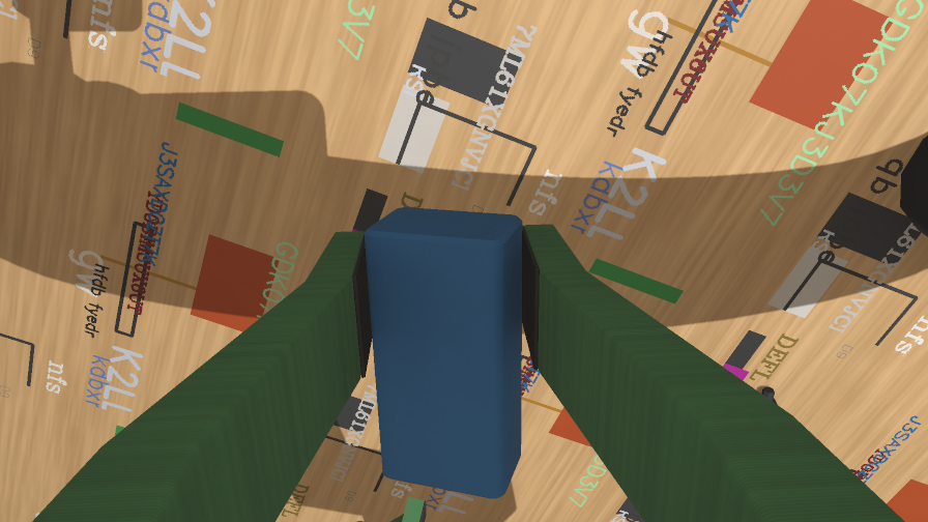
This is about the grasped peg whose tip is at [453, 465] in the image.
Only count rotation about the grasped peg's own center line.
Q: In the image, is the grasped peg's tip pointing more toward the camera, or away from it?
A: away
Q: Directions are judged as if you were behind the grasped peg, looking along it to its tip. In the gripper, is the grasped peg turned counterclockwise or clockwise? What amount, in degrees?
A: 20° clockwise
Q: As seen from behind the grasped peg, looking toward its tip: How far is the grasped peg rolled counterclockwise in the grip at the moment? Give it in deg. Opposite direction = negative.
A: -20
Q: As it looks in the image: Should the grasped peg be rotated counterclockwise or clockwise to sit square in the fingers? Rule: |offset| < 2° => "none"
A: counterclockwise
